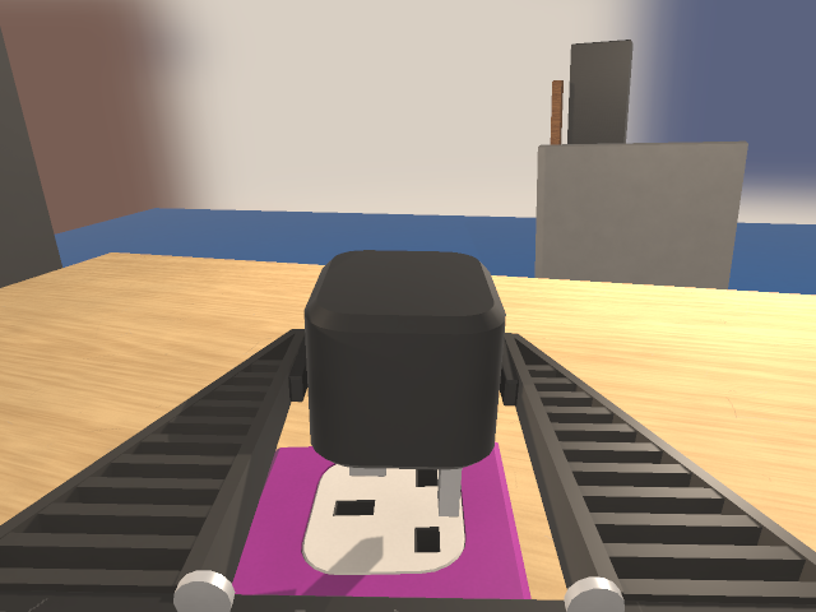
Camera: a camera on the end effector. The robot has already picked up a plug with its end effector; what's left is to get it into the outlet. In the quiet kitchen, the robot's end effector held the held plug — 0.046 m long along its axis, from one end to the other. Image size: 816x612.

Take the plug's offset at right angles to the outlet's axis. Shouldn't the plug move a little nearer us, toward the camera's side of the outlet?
No
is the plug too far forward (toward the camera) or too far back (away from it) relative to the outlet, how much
too far forward, 4 mm
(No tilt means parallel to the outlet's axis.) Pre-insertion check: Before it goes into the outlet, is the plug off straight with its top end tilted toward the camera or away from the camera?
Its top end is tilted 2° toward the camera.
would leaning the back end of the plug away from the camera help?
yes
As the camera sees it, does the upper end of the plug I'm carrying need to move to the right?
No
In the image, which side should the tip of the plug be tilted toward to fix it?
Right
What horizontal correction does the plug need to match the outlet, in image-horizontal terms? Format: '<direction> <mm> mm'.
left 4 mm
